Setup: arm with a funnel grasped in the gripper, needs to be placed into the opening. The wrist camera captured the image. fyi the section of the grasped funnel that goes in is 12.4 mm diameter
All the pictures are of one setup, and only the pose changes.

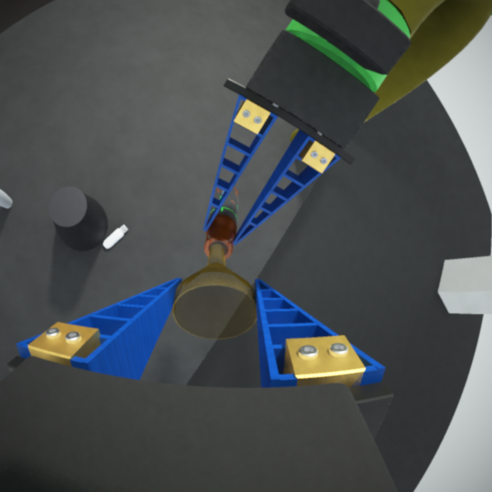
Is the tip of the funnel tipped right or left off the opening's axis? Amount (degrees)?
left, 4 degrees

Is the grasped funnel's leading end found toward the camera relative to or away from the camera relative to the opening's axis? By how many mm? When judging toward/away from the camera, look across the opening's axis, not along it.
toward, 5.7 mm

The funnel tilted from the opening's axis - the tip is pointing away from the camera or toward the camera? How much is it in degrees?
away, 1 degree
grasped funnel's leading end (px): (216, 249)
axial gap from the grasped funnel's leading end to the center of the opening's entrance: 7.8 mm

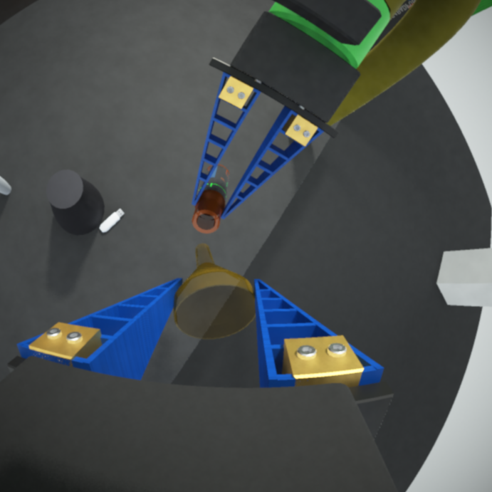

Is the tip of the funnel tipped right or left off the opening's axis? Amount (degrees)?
left, 14 degrees

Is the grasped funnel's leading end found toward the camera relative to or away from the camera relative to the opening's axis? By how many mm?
away, 6.8 mm

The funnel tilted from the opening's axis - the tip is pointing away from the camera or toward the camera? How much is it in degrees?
away, 4 degrees
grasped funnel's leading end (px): (202, 249)
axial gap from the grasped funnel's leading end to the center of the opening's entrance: 24.8 mm

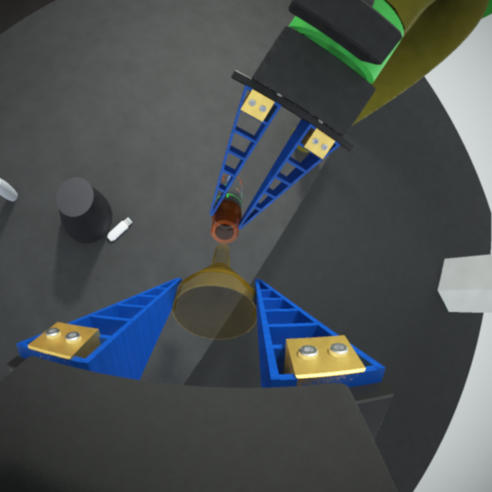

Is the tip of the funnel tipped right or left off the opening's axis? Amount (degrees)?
0 degrees

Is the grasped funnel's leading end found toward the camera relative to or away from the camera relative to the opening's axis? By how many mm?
0.0 mm

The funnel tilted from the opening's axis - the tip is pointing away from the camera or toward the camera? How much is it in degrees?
0 degrees
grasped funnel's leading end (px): (222, 249)
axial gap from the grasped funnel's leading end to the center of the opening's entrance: 22.5 mm

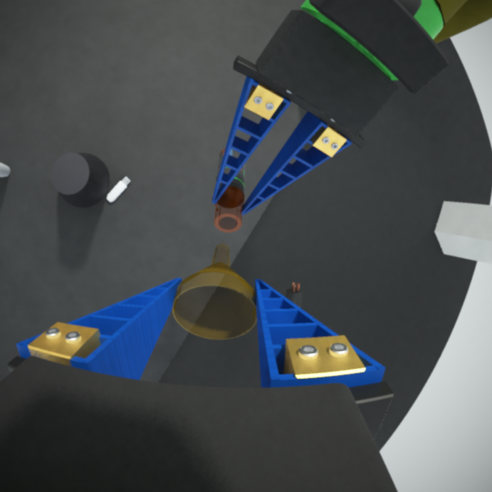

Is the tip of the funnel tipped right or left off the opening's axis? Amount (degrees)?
right, 2 degrees

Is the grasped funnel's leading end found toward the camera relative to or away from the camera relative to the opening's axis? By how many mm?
toward, 2.4 mm

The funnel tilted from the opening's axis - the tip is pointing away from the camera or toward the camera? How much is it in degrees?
away, 16 degrees
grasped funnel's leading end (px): (222, 249)
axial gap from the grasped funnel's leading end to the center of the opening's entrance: 27.4 mm

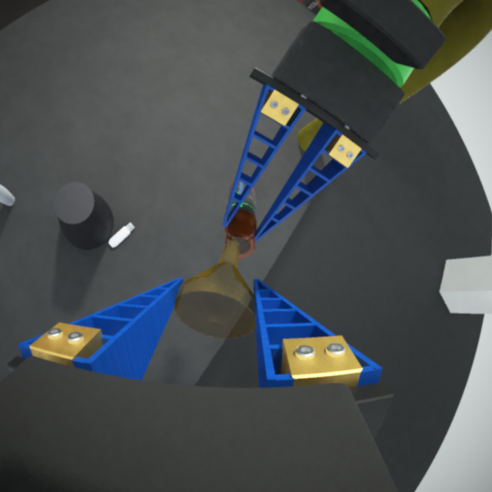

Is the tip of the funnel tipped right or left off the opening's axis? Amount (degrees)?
right, 7 degrees

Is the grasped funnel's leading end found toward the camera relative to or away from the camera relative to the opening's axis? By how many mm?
toward, 3.0 mm

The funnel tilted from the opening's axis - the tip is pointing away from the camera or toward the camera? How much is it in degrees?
toward, 7 degrees
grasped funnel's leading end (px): (233, 244)
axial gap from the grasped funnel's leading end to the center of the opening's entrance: 3.1 mm
